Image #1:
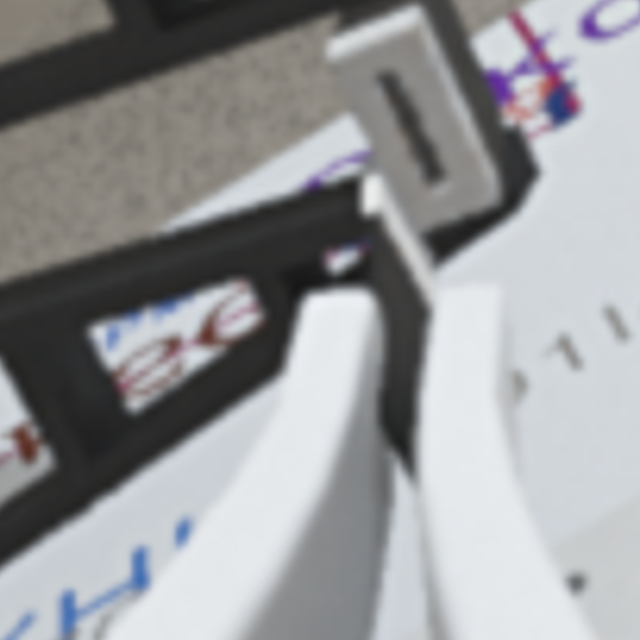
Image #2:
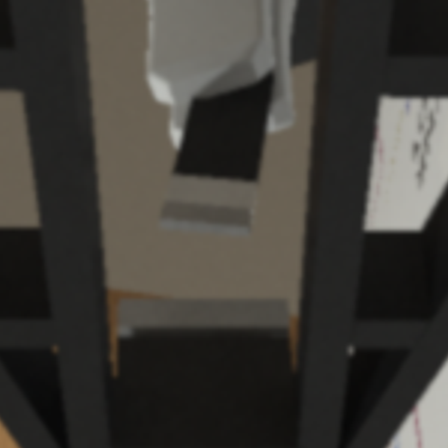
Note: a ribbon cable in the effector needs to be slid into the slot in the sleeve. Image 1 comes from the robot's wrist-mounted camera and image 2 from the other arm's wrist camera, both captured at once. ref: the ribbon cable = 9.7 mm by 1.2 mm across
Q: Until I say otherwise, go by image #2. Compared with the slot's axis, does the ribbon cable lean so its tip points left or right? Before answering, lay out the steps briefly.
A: Tip at [204, 227]
30 mm back along its center line: [230, 104]
If it were straight, that would be at [203, 90]
The difference has a component of 26.7 px right
At about 8.28 px/mm, that's 26.7 / 8.28 = 3.2 mm
Its tail end leans asin(3.2 / 30) = 6° that way, so its tip points left
Final answer: left
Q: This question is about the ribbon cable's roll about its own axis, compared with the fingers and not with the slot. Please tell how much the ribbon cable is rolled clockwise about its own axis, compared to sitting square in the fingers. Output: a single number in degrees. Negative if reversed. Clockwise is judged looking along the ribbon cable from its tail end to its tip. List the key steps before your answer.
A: Across its tip, its midline runs from [159, 223] to [249, 232]
Square in the fingers, that would run from [162, 238] to [247, 217]
So it's rolled about 21° counterclockwise
Final answer: -21
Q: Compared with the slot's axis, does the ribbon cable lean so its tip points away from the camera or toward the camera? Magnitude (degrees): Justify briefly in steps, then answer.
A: Tip at [204, 227]
30 mm back along its center line: [230, 104]
If it were straight, that would be at [203, 90]
The difference has a component of 12.7 px away from the camera
At about 7.54 px/mm, that's 12.7 / 7.54 = 1.7 mm
Its tail end leans asin(1.7 / 30) = 3° that way, so its tip points toward the camera
Final answer: toward, 3 degrees
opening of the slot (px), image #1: [412, 131]
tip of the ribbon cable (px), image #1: [398, 209]
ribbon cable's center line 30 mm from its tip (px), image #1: [412, 403]
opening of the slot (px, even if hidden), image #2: [204, 328]
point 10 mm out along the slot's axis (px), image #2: [203, 270]
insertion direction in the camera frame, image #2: [0.06, 0.69, -0.72]
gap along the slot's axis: 17.9 mm
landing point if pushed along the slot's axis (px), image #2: [205, 328]
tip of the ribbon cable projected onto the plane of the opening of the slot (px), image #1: [412, 133]
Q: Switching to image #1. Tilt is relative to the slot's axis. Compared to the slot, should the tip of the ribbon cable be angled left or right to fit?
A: Right.
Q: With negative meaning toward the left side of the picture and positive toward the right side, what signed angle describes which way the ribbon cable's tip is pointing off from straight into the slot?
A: -6°
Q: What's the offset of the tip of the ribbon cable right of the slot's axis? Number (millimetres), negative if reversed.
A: 0.0
